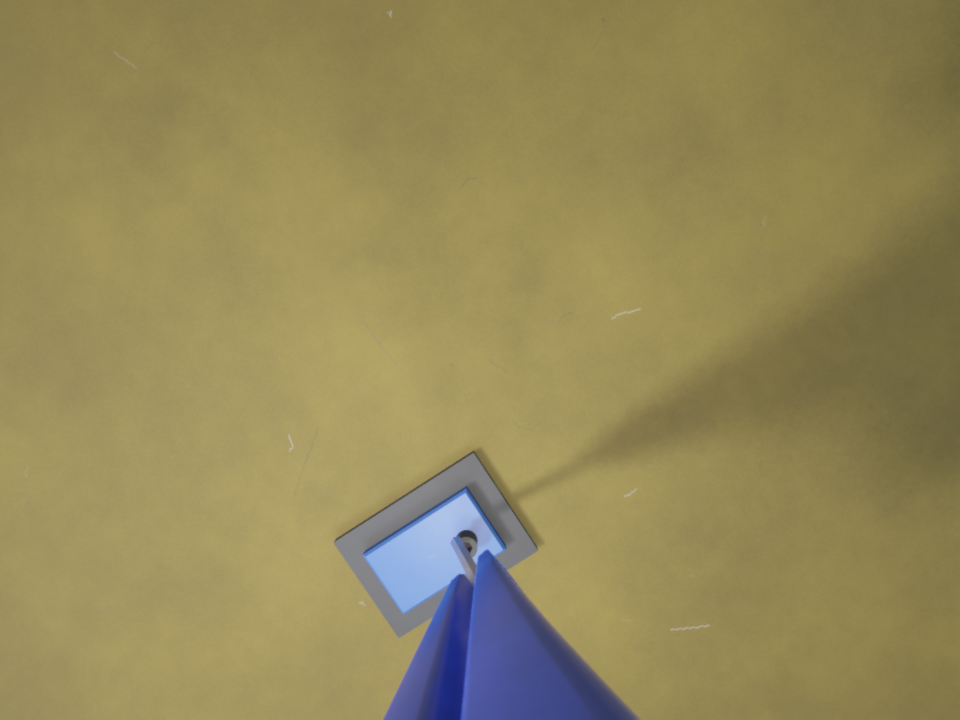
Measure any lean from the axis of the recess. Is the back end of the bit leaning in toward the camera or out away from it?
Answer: toward
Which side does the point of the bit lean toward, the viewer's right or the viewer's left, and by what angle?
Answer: The viewer's left, 11°
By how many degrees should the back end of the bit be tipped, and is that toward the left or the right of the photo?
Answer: 11°, toward the left.
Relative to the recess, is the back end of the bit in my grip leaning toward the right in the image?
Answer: Yes
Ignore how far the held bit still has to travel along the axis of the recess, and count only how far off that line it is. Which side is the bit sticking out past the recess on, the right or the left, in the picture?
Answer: left
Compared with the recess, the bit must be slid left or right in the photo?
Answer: Right
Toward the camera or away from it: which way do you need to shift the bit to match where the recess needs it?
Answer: Away
